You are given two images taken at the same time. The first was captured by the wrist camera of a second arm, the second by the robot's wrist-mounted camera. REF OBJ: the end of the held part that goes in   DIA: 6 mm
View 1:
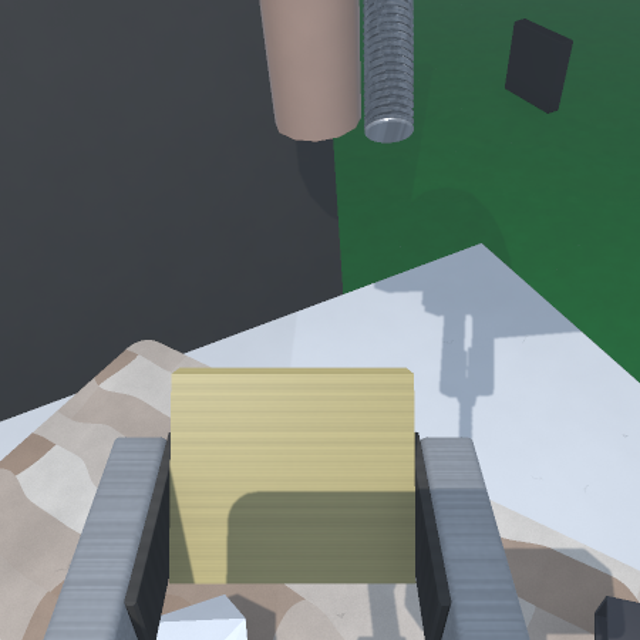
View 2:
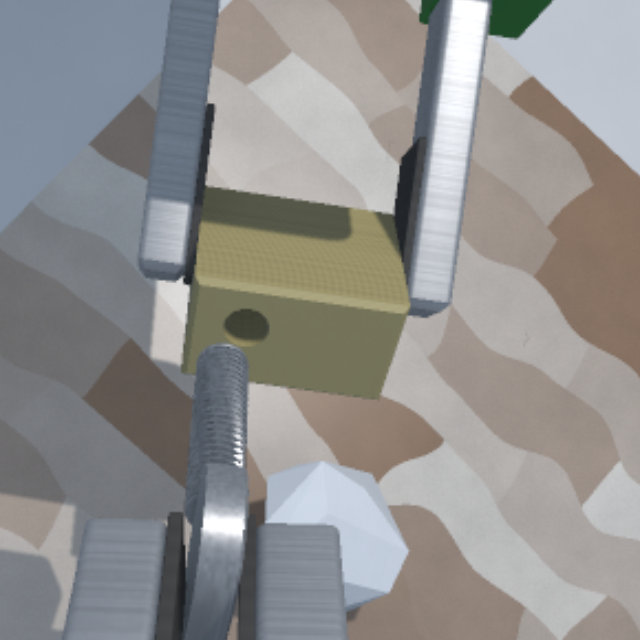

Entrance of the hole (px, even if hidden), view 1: [344, 370]
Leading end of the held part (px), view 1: [389, 132]
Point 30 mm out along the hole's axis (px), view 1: [344, 159]
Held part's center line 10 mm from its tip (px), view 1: [388, 50]
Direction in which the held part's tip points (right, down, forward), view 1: [0.00, 1.00, -0.04]
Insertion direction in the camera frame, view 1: [0.00, 1.00, -0.04]
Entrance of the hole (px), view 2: [246, 328]
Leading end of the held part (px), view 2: [222, 362]
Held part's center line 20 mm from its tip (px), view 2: [215, 487]
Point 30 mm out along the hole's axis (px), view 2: [242, 472]
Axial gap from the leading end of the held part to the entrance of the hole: 27.3 mm
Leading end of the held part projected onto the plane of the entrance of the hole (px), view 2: [229, 238]
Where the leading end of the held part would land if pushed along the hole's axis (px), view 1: [390, 362]

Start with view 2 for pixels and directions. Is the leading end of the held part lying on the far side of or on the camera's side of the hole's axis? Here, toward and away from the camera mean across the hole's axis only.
Camera's side

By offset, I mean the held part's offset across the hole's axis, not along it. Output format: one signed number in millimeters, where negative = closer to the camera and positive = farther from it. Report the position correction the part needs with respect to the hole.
14.5

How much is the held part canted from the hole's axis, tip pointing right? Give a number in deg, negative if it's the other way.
0
